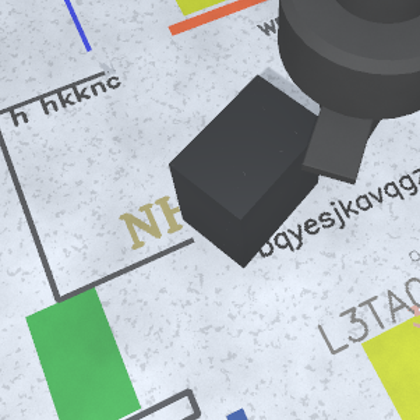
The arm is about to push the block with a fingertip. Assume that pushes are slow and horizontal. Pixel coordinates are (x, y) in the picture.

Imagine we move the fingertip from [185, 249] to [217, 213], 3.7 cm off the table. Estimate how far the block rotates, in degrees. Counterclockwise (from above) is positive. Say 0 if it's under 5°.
0
